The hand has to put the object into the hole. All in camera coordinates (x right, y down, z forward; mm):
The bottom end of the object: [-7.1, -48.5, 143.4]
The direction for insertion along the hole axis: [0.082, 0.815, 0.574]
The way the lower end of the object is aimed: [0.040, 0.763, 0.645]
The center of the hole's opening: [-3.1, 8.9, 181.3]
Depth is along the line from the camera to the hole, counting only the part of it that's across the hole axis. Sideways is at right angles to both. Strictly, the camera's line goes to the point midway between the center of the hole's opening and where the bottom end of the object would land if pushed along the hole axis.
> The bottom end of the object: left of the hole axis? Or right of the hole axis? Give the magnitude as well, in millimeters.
2 mm right
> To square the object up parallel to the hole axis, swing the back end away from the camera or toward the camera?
Away
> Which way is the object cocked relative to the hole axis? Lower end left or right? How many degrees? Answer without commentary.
2 deg left
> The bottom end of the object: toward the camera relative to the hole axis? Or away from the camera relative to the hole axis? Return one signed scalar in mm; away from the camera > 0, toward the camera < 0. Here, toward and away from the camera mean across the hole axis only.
2
